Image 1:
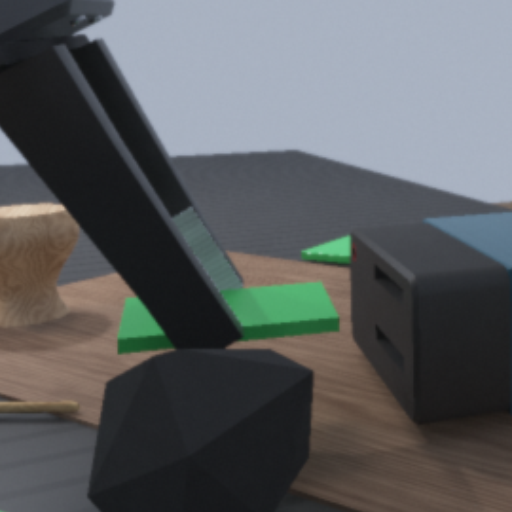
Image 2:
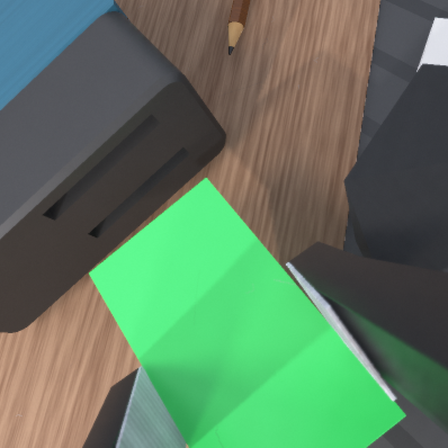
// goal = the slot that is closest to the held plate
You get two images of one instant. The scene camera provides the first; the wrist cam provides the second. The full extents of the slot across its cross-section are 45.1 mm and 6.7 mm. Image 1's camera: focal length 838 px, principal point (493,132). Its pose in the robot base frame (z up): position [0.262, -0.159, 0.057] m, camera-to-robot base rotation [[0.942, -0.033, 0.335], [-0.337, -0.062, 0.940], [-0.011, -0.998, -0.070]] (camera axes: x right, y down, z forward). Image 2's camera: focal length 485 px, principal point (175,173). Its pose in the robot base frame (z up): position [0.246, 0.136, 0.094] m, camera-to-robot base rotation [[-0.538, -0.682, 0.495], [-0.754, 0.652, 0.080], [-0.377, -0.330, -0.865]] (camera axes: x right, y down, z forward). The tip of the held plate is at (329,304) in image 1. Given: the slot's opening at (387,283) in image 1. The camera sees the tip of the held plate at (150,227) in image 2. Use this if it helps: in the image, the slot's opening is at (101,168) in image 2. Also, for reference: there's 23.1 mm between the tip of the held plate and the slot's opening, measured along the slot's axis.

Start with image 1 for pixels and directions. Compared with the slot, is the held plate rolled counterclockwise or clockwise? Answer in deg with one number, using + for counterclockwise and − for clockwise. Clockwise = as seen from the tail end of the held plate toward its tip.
-4

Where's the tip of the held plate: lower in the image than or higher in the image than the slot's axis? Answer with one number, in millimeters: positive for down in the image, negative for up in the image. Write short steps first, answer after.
Tip at (329,304), slot at (387,283)
Gap along the axis ≈ 23.1 mm
Pushed straight in, it lands at (388,298)
Its miss has a component of 14.9 px down in the image
Scale that way ≈ 2.55 px/mm
Offset = 14.9 / 2.55 = 5.8 mm
Answer: 5.8

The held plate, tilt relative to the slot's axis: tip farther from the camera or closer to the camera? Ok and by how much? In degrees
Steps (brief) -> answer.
If it were straight, the held plate would be seen about 80° from end-on
It's seen about 82° from end-on
Its tail end leans 82 - 80 = 2° farther from the camera, so its tip points closer to the camera
Answer: Closer, 2°

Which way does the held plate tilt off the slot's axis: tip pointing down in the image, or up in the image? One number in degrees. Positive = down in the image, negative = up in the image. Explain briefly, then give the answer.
Tip at (329,304)
50 mm back along its center line: (193,317)
If it were straight, that would be at (193,319)
The difference has a component of 2.1 px up in the image
At about 2.78 px/mm, that's 2.1 / 2.78 = 0.8 mm
Its tail end leans asin(0.8 / 50) = 1° that way, so its tip points down in the image
Answer: 1

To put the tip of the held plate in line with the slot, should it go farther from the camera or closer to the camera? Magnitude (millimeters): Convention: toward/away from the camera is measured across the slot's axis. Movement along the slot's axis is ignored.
Closer, 1.5 mm

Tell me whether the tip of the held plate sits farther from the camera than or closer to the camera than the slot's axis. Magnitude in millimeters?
Farther, 1.5 mm
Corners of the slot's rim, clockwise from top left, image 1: (374,263), (402,288), (402,306), (374,279)
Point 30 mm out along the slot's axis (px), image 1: (311,291)
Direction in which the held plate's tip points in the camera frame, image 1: [0.94, -0.02, 0.34]
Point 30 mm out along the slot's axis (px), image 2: (154,240)
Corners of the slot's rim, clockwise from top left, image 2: (41,215), (151,113), (160,123), (55,220)
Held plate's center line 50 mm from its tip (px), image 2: (257,379)
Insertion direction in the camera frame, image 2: [-0.56, -0.66, 0.50]
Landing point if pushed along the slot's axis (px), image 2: (111,175)

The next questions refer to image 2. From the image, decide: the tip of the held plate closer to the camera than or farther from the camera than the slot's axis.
Farther

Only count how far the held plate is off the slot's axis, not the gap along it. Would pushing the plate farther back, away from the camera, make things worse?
Yes
